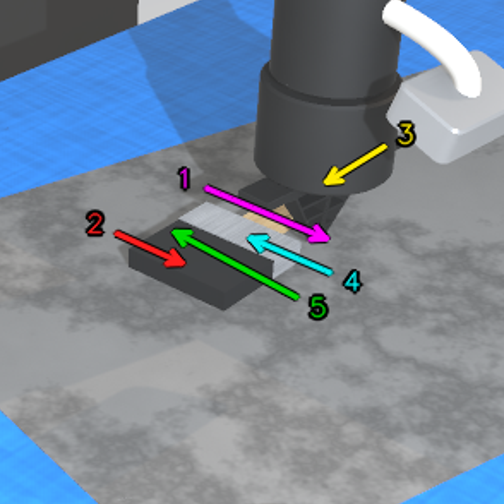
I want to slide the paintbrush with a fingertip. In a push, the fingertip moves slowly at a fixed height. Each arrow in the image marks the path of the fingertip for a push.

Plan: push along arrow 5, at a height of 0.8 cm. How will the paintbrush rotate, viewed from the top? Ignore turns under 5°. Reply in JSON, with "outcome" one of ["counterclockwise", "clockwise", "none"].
{"outcome": "clockwise"}
